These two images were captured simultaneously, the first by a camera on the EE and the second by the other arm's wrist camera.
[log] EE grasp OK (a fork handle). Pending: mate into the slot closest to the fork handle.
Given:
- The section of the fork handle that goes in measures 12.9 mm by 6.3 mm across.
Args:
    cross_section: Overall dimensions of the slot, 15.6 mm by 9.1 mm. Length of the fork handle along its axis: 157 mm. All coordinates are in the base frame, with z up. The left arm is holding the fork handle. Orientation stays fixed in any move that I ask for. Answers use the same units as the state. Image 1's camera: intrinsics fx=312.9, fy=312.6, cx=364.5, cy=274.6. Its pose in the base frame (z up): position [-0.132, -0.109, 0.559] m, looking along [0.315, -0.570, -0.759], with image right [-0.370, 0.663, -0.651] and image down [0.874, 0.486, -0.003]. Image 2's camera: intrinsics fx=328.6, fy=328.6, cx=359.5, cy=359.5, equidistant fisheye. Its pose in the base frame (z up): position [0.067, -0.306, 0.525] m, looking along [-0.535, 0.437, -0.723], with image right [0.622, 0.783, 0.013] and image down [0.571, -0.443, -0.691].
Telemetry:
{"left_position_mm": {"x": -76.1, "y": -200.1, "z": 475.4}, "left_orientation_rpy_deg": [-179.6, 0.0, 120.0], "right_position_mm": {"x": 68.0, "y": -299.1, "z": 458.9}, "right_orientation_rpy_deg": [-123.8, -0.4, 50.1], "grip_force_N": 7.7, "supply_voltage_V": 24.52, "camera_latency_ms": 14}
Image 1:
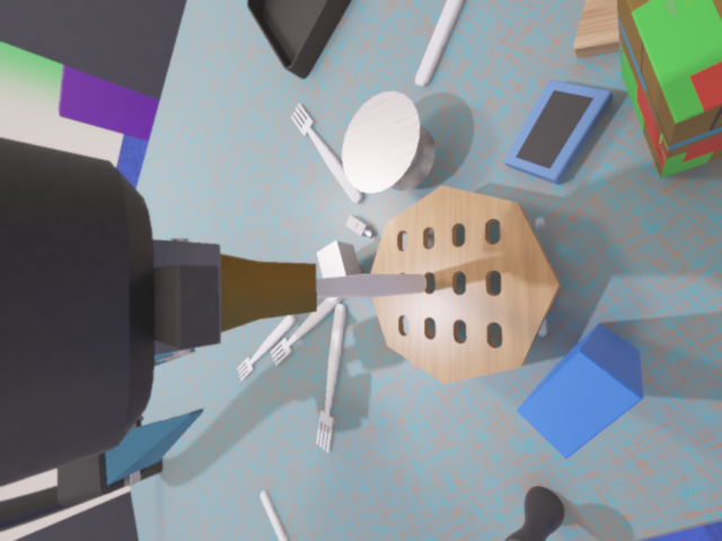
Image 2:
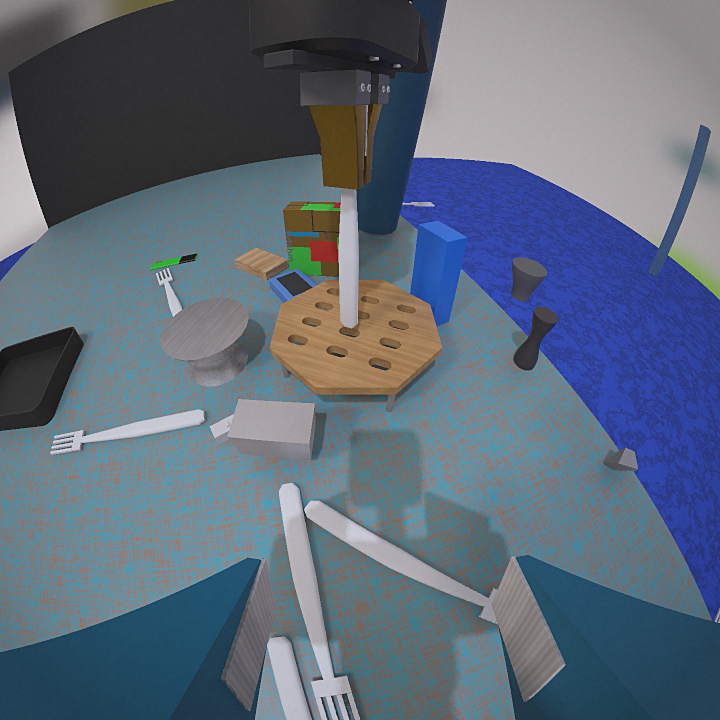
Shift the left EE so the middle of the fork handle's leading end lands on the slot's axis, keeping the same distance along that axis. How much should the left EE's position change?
{"x": -0.3, "y": 0.5, "z": 0.0}
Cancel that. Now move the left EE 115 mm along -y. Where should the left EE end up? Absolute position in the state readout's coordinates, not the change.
{"x": -76.1, "y": -315.1, "z": 475.4}
